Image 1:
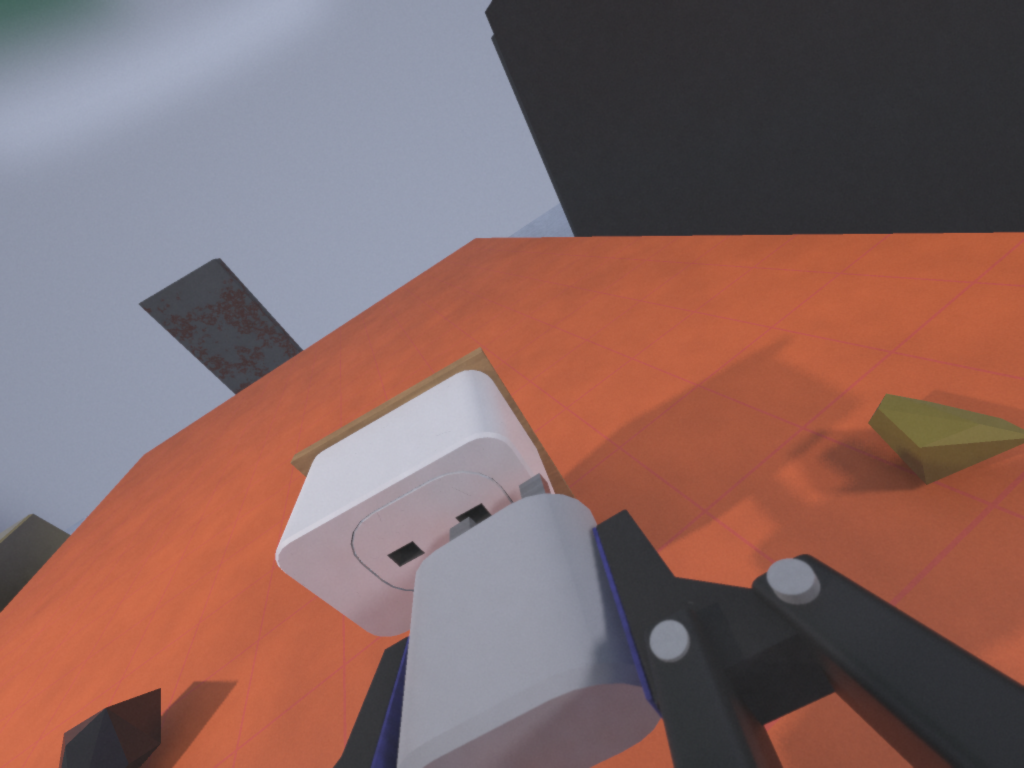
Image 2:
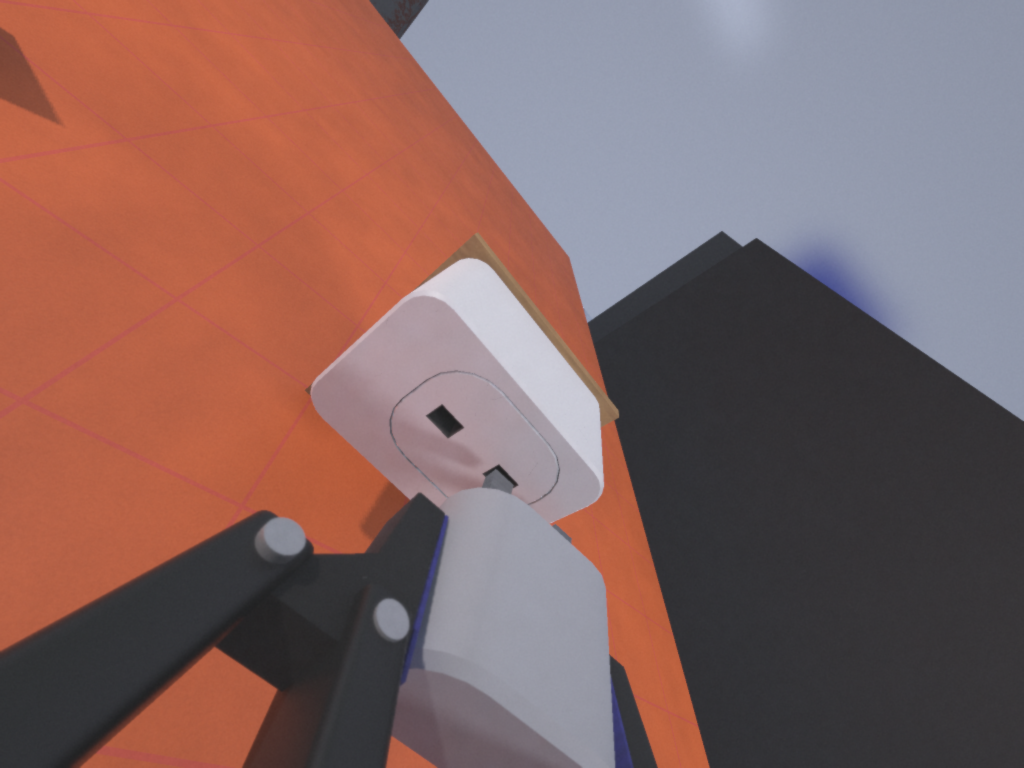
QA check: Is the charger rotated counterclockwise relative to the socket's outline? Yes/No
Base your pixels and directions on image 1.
Yes
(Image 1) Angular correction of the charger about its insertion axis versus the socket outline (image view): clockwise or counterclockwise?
clockwise
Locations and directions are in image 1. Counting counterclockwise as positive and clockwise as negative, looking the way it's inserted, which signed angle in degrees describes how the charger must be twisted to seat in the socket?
-6°
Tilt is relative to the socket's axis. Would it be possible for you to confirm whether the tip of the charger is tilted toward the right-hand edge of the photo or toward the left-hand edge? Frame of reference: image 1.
It is tilted toward the right-hand edge.
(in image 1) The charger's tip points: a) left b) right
b
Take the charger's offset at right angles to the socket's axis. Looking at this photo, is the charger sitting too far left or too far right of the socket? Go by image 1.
It's sitting too far right.
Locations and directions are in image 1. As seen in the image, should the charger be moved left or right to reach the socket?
Left
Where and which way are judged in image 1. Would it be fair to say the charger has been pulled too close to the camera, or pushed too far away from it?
pulled
